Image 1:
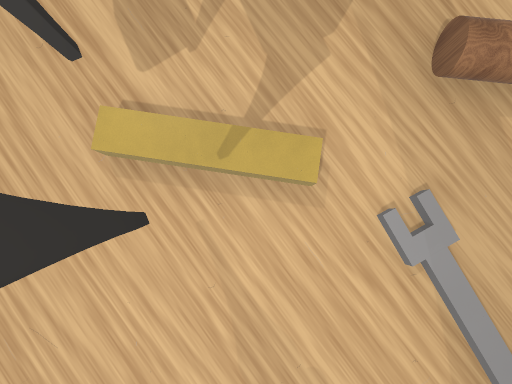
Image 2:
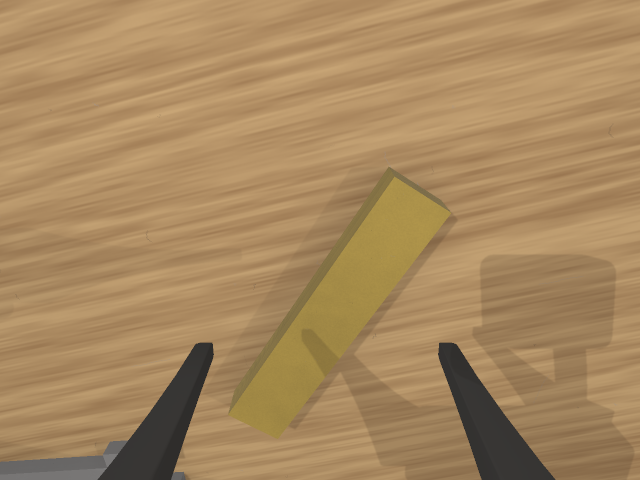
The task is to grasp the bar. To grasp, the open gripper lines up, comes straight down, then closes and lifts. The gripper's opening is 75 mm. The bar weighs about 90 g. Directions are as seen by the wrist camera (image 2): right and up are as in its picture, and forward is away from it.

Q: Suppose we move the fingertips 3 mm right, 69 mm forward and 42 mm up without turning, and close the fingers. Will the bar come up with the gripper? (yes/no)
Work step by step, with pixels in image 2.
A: Open fingertips: (252, 228) and (408, 227)
Their height above the table: 12 mm
Way in: a finger hits the bar at (419, 238).
Answer: no

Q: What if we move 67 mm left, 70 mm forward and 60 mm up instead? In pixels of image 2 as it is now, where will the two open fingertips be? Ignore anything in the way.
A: (108, 191) and (263, 190)
